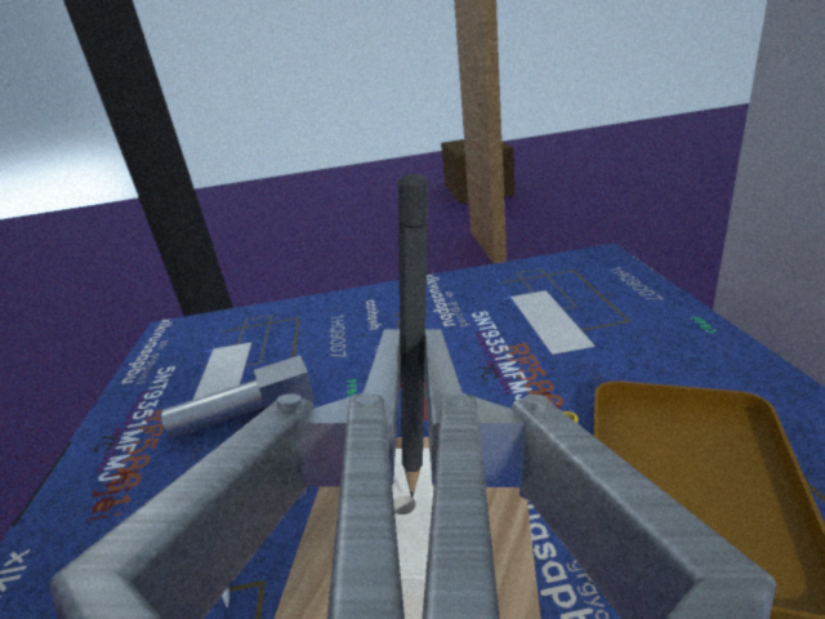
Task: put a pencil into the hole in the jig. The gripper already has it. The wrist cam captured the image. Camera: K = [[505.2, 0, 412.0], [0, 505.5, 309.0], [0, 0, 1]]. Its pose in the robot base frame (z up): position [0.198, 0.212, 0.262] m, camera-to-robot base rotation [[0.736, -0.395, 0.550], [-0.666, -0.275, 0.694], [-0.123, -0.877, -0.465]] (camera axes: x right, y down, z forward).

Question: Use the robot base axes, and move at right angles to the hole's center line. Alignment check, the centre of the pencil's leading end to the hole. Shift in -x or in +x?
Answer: -x

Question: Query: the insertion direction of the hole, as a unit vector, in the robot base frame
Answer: [0.00, 0.00, -1.00]

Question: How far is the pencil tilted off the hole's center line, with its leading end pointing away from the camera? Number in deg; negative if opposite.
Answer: 5.4
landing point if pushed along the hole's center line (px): (414, 509)

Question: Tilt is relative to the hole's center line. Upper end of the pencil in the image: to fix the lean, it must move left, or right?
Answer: left

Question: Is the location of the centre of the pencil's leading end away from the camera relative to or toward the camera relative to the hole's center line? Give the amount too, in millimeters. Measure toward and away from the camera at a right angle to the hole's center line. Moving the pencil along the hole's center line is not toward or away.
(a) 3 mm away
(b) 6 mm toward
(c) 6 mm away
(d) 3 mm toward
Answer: d

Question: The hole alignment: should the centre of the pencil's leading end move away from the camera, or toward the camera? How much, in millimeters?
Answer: 3 mm away
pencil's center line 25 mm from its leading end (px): (412, 450)
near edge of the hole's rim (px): (405, 514)

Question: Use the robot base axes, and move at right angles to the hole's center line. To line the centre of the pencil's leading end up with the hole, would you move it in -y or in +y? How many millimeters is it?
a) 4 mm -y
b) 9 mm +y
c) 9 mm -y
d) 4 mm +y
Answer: d
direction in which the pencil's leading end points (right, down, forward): [0.00, 0.85, 0.53]

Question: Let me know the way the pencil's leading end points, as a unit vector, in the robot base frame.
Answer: [-0.04, 0.14, -0.99]
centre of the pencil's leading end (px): (412, 497)

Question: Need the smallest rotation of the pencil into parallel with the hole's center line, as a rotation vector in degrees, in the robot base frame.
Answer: [-8, -2, 0]
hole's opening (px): (404, 505)
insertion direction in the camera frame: [0.12, 0.88, 0.46]
